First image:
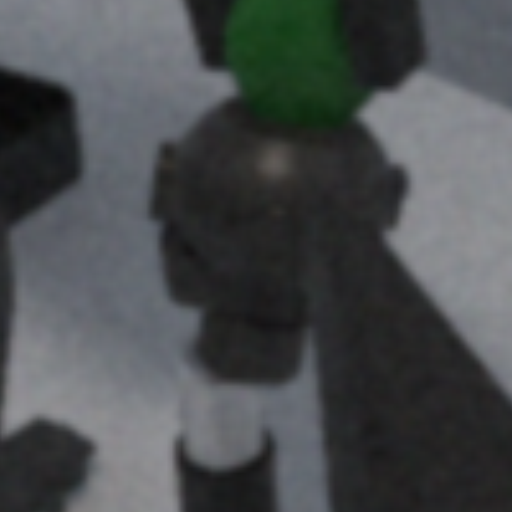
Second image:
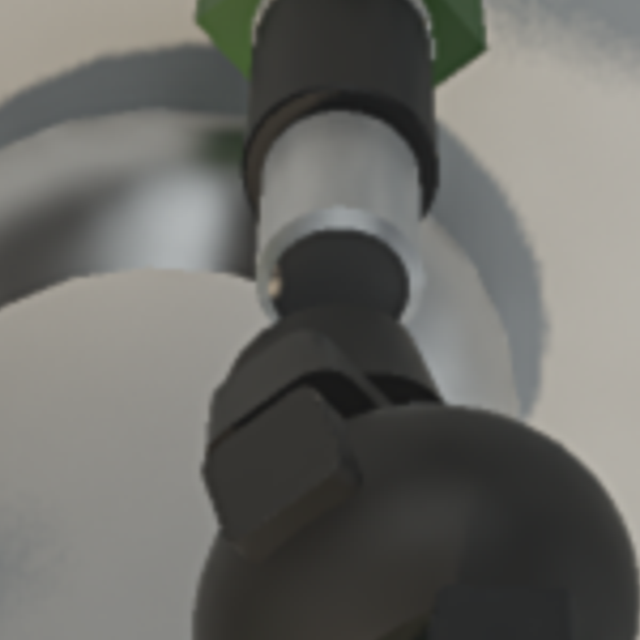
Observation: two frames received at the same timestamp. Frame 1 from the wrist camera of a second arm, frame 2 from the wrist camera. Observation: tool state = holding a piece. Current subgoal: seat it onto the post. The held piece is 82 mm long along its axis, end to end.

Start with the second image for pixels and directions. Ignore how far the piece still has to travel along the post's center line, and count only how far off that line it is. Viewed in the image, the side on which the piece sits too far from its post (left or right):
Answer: Left
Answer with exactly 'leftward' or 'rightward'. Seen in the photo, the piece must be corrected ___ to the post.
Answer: rightward
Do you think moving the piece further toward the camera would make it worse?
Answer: No
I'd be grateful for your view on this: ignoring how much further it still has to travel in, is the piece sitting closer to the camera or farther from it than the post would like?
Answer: farther
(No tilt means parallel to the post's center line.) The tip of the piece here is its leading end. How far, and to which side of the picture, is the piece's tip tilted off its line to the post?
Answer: 15° to the left
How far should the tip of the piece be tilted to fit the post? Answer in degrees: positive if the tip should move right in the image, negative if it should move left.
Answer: +15°
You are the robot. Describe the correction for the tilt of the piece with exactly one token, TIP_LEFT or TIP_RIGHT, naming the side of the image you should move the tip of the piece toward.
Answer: TIP_RIGHT
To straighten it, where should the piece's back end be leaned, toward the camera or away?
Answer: It should be leaned toward the camera.
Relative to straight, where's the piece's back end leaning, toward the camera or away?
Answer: It's leaning away from the camera.
